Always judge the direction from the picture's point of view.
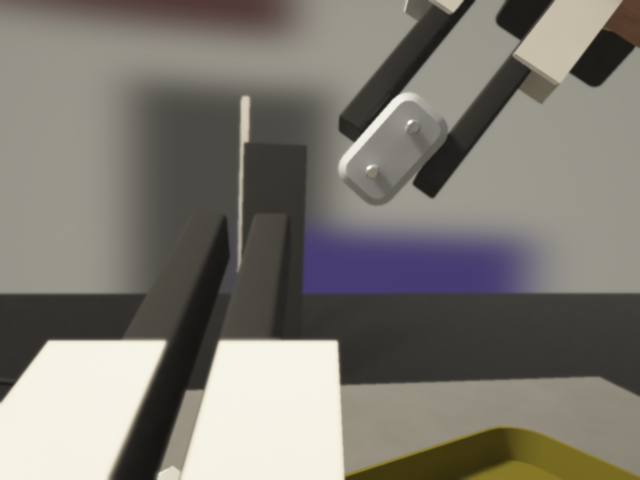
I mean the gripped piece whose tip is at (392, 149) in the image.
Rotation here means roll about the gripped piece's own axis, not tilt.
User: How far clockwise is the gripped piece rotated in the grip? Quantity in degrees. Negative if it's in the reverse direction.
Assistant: 6
